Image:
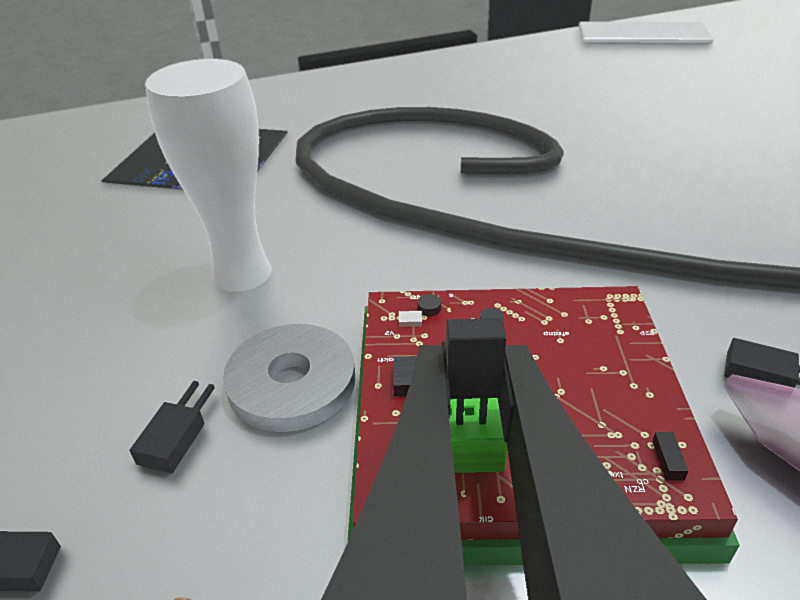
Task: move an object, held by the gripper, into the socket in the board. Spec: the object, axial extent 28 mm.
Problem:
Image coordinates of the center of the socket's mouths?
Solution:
(458, 410)
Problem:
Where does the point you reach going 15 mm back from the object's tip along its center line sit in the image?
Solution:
(473, 375)
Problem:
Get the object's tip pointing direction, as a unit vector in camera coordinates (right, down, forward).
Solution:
[0.04, 0.77, 0.64]
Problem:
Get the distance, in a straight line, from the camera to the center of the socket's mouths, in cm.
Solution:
15.3 cm
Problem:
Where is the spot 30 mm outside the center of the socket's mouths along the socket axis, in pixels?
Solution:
(461, 310)
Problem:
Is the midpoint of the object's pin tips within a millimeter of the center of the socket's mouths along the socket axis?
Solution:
yes
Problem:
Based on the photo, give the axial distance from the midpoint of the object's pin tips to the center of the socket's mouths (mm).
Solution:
0
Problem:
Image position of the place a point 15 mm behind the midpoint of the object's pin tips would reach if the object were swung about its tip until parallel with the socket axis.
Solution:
(473, 375)
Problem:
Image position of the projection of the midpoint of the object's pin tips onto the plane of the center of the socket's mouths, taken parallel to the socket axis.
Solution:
(470, 422)
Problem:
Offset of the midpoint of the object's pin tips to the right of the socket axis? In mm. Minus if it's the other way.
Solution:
3
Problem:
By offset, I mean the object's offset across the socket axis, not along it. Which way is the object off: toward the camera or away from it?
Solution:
Toward the camera, 3 mm.
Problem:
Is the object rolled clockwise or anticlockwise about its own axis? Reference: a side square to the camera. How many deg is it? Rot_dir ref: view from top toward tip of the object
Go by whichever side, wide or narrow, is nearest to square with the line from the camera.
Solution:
7 deg anticlockwise
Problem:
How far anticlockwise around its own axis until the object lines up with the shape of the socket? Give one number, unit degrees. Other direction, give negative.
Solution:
-1
